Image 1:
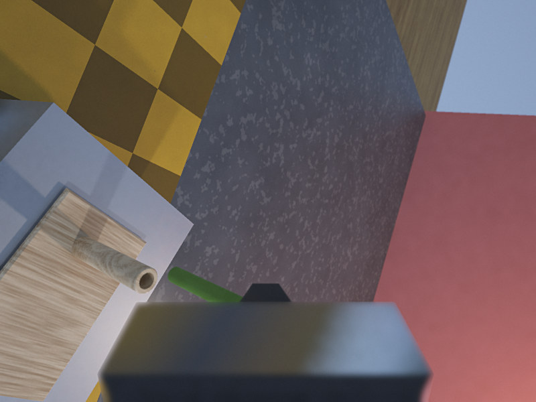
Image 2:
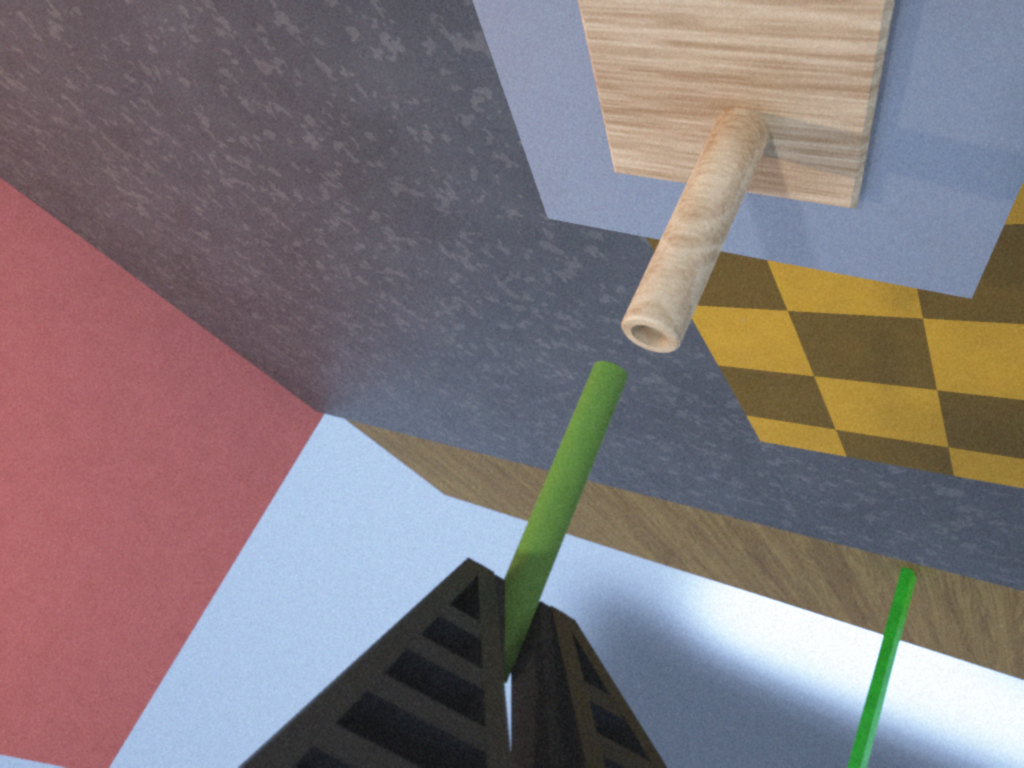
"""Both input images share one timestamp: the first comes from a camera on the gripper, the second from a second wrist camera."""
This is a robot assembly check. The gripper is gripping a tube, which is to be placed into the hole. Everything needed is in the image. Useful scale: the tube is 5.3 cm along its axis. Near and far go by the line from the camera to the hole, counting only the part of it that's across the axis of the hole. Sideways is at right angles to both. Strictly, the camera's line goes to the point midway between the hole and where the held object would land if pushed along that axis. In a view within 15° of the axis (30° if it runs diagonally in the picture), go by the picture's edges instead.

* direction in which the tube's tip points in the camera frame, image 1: [-0.77, -0.17, 0.62]
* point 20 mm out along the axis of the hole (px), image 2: [601, 441]
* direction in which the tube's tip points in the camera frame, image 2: [0.39, -0.84, 0.37]
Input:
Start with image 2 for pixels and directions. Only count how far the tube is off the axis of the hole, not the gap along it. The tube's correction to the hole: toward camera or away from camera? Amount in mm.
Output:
Toward camera, 8.5 mm.
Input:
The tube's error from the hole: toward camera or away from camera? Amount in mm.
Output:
Away from camera, 8.5 mm.
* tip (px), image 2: [610, 371]
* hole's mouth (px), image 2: [649, 336]
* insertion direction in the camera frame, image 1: [-0.79, -0.19, 0.58]
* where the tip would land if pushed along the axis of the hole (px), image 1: [166, 270]
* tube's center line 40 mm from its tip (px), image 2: [521, 589]
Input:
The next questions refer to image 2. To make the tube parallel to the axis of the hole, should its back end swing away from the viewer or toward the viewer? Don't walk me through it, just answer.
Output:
away
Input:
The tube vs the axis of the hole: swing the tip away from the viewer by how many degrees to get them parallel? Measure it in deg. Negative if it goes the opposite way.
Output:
-2
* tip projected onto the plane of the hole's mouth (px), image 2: [621, 348]
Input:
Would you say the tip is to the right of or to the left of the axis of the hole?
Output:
left
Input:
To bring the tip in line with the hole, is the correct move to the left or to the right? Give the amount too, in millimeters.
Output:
right, 3.4 mm
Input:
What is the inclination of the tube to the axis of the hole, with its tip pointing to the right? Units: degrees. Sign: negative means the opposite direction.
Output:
-2
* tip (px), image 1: [174, 274]
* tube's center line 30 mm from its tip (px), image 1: [230, 301]
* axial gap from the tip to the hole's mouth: 4.7 mm
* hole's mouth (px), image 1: [146, 280]
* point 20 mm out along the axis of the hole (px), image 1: [182, 299]
